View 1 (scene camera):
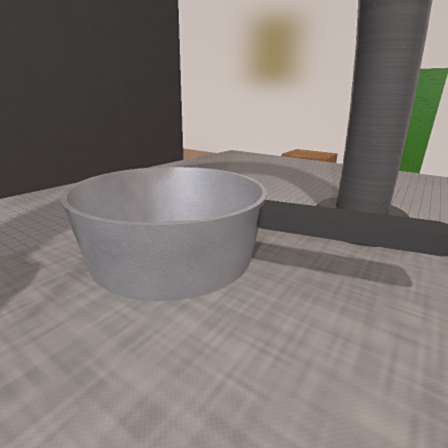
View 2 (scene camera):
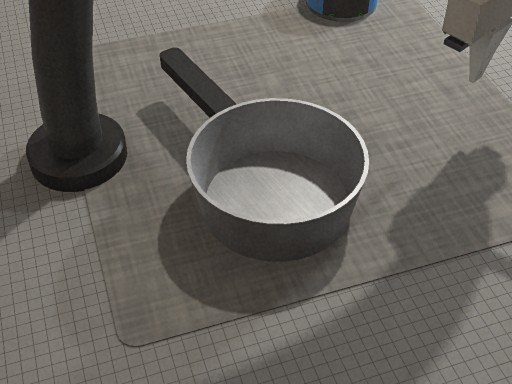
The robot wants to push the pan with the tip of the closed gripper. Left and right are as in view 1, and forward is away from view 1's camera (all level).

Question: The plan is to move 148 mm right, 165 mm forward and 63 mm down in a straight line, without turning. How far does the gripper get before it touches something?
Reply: About 138 mm
